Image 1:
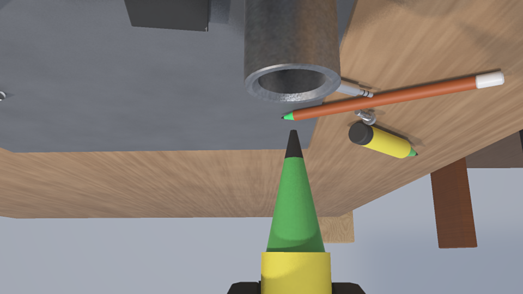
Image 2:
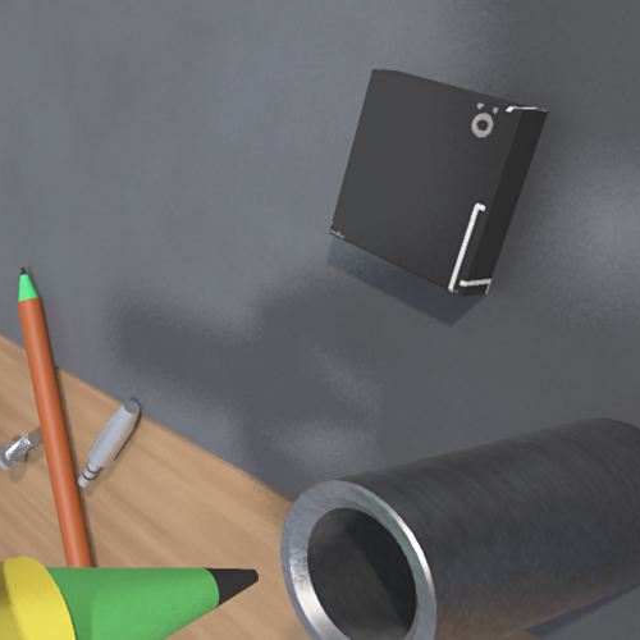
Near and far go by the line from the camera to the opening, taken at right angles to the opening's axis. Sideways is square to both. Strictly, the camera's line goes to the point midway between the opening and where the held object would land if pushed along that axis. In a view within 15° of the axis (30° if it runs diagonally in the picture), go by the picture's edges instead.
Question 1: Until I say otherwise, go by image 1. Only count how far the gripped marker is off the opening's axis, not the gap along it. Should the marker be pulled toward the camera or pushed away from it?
pulled

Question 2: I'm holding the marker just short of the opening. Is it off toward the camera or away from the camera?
It's off away from the camera.

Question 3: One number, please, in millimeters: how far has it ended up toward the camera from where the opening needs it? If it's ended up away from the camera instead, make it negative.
-6.7 mm
